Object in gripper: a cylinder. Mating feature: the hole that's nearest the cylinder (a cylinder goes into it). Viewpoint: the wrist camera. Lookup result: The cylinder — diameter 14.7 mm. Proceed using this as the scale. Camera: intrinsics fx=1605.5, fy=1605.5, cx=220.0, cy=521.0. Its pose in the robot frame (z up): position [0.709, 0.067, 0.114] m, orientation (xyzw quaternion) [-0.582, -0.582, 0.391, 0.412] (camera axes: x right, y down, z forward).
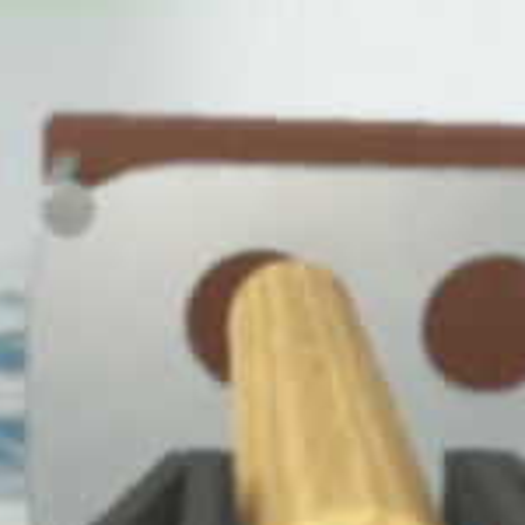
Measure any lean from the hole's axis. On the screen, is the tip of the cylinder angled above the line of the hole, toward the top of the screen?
No
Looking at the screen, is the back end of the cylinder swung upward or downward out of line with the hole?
upward
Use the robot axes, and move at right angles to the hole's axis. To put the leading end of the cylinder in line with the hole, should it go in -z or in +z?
-z
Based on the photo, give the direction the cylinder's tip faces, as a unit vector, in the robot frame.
[-1.00, 0.02, -0.03]
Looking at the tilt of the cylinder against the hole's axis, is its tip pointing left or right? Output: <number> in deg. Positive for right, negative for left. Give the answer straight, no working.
1
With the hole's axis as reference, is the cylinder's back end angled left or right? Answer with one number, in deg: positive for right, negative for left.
-1
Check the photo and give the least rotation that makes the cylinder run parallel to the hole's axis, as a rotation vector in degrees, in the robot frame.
[0, 2, 1]
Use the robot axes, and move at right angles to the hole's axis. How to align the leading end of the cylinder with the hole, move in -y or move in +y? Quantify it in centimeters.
-y, 0.34 cm
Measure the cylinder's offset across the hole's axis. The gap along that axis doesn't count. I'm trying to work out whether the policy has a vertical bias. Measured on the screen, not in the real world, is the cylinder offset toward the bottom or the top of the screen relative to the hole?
Top
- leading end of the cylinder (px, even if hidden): [292, 321]
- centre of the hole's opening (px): [258, 323]
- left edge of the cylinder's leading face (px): [242, 321]
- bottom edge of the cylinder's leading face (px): [292, 369]
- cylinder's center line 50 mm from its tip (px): [317, 438]
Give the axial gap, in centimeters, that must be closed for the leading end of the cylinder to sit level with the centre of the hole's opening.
Can't tell exactly from nearly end-on: probably 0.90 to 3.00 cm. A look from the side would help.
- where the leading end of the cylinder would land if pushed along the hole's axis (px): [286, 297]
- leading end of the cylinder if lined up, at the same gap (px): [262, 348]
